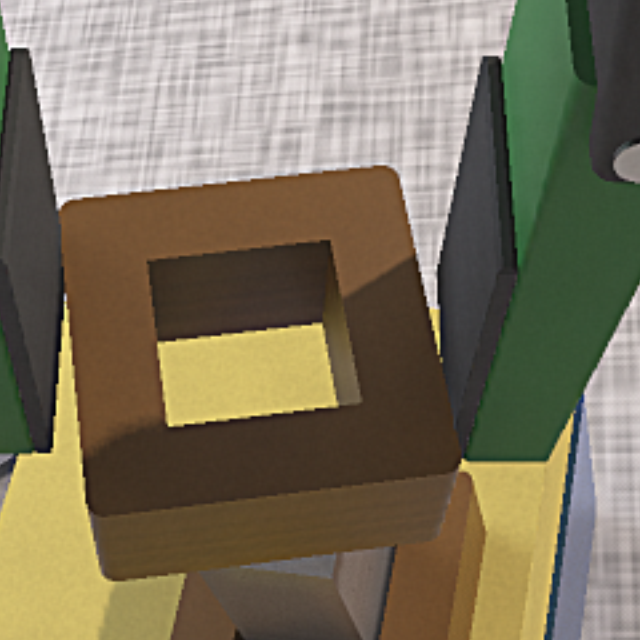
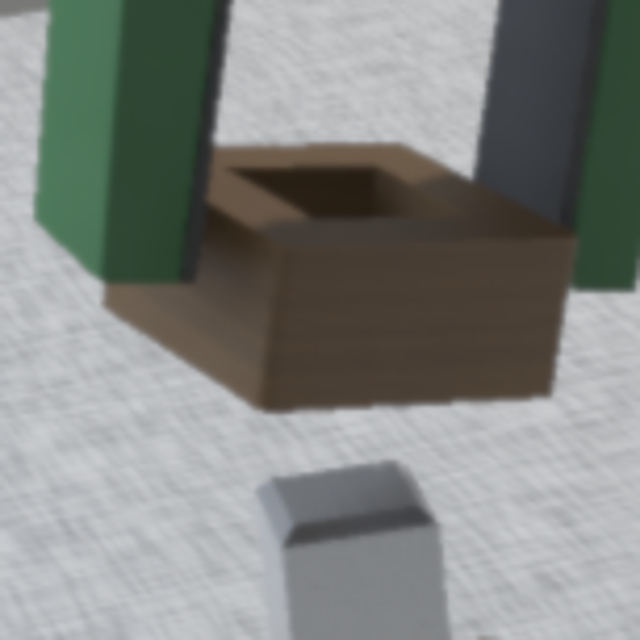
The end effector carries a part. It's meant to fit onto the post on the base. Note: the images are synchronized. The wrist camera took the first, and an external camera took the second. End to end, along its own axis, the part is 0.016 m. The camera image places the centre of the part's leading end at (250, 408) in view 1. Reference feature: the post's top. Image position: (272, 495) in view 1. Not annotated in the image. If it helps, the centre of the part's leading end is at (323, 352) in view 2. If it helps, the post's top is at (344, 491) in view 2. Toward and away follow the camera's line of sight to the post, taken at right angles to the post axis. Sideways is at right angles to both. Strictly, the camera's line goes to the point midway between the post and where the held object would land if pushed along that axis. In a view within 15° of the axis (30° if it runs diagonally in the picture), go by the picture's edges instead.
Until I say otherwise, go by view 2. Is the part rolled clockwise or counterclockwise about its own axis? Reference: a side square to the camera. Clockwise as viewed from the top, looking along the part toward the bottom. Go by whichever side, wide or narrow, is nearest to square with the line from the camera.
counterclockwise

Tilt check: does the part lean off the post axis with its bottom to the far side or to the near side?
near side

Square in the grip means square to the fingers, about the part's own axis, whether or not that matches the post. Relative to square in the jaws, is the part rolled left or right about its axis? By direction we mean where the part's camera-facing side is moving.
right

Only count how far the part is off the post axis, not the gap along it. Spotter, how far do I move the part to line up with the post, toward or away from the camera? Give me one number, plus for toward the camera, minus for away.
+3.6 mm

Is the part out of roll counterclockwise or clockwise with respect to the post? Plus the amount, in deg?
counterclockwise, 20°

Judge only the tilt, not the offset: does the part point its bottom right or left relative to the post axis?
left

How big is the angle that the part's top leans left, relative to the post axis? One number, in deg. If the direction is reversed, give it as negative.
-13
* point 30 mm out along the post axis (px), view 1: (202, 362)
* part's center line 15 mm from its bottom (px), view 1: (251, 337)
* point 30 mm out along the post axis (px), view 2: (315, 204)
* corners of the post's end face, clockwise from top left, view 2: (271, 478), (394, 459), (419, 505), (292, 524)
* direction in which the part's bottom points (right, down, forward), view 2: [-0.12, 0.96, 0.26]
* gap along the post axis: 13.4 mm
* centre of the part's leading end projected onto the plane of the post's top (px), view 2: (336, 478)
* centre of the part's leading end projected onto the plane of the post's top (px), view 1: (278, 464)

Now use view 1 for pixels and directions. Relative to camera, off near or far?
Far

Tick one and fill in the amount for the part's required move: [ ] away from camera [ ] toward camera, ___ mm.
Toward camera, 3.0 mm
